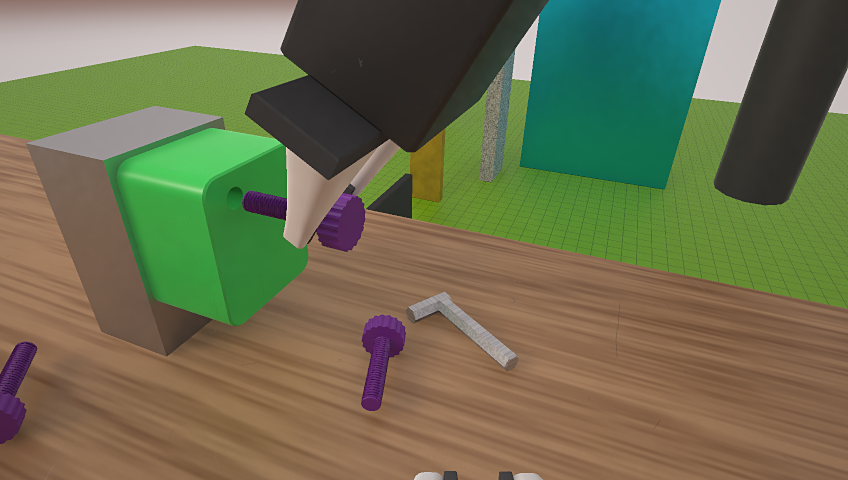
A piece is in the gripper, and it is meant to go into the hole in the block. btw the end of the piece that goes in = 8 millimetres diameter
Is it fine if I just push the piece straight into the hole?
Yes. It's lined up and straight, so slide it straight in.
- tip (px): [249, 200]
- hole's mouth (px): [235, 198]
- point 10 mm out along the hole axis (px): [257, 203]
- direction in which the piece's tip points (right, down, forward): [-0.93, -0.21, 0.31]
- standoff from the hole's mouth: 0.64 cm
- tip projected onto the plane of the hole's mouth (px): [234, 197]
